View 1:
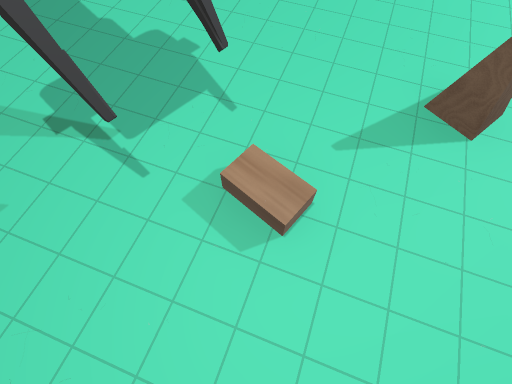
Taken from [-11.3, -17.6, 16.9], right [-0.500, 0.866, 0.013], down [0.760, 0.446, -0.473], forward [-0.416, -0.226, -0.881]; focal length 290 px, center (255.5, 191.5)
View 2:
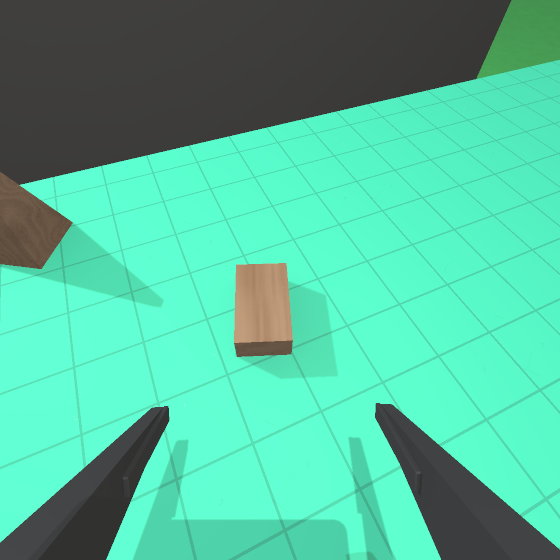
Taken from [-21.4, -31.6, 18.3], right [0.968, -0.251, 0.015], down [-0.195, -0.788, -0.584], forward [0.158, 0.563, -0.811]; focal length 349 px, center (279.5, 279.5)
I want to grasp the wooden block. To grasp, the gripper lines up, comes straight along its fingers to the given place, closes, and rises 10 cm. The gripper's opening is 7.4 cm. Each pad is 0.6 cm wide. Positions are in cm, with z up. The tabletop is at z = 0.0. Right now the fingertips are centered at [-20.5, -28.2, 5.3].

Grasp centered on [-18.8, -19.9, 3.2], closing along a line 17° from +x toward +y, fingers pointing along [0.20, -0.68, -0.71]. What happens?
The fingers miss it, and close on air.
